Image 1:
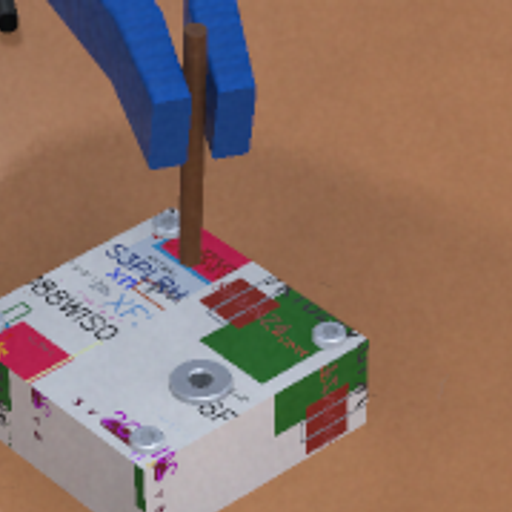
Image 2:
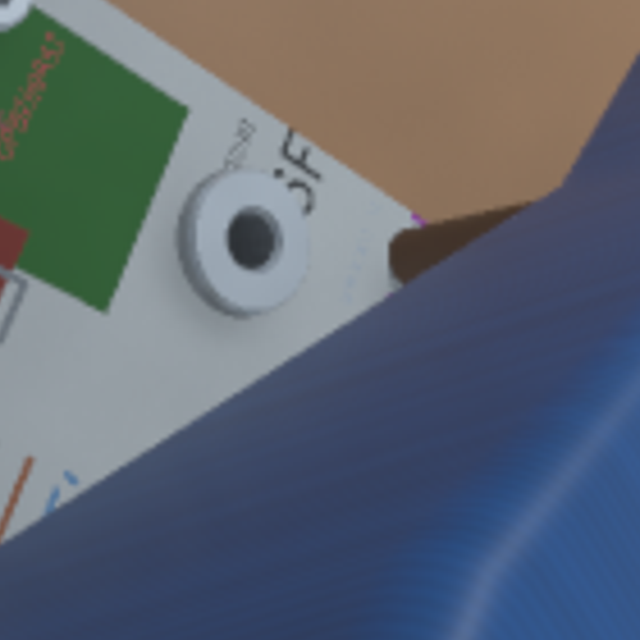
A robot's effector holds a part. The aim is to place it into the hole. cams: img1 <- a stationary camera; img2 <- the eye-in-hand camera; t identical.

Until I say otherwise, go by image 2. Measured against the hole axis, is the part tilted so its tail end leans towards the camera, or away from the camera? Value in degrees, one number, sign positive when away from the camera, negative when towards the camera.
-1

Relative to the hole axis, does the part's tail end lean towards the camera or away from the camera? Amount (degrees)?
1° towards

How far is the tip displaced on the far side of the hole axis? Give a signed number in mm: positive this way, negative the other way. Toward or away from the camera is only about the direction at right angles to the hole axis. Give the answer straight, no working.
-7

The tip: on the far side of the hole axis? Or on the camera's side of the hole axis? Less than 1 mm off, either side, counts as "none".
camera's side

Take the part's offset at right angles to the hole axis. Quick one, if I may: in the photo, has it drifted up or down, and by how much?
Down, 4 mm
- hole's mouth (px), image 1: (200, 378)
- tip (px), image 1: (189, 260)
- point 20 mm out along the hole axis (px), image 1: (198, 296)
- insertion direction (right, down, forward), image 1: [0.01, 0.71, 0.70]
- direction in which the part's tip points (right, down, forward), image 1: [-0.03, 0.72, 0.70]
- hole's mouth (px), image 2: (255, 240)
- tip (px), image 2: (408, 258)
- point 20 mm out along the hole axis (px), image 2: (437, 207)
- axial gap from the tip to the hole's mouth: 23 mm
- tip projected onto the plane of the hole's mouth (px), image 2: (192, 294)
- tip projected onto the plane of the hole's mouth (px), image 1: (191, 353)

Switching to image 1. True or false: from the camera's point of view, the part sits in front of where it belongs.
False

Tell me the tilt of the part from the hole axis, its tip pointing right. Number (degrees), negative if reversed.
-2

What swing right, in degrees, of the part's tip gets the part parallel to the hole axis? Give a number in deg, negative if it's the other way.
2
